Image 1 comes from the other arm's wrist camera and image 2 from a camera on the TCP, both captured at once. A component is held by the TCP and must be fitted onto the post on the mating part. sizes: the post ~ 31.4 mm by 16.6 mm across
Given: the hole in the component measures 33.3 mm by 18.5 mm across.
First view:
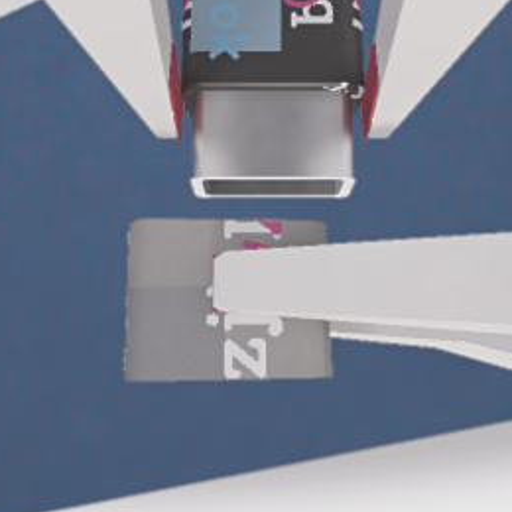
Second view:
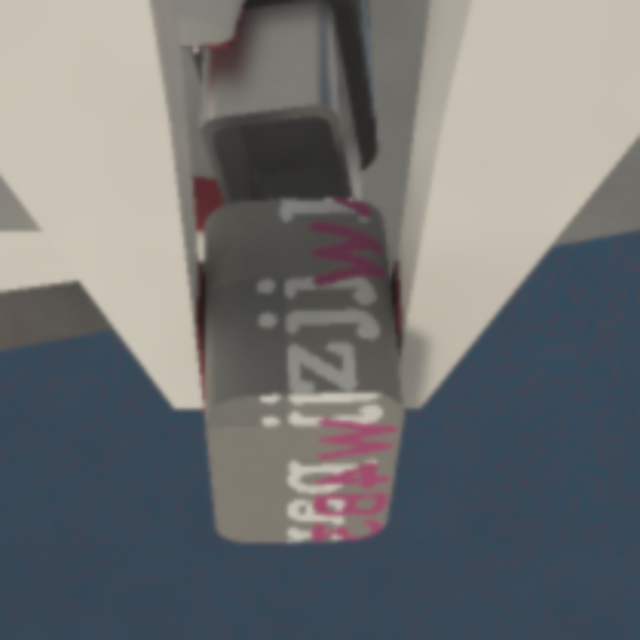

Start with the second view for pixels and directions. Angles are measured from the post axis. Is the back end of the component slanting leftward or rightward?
It slants rightward.
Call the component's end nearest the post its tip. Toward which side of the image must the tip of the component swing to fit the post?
Right
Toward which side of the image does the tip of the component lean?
Left
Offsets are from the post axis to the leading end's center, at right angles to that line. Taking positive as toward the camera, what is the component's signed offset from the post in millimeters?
-9 mm
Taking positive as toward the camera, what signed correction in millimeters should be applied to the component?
+9 mm
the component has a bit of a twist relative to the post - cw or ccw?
cw
